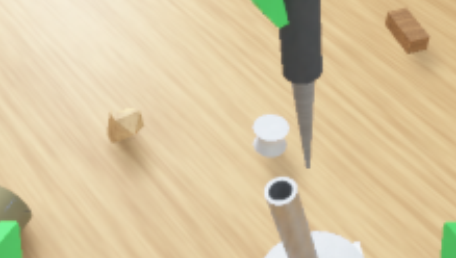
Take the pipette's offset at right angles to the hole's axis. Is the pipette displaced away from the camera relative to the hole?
Yes
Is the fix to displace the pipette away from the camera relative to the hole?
No
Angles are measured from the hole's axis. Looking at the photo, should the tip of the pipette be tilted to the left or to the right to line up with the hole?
To the right.
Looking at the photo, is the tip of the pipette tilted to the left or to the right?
To the left.
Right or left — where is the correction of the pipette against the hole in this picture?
Left
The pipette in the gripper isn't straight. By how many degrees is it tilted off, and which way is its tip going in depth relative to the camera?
6°, tip toward the camera
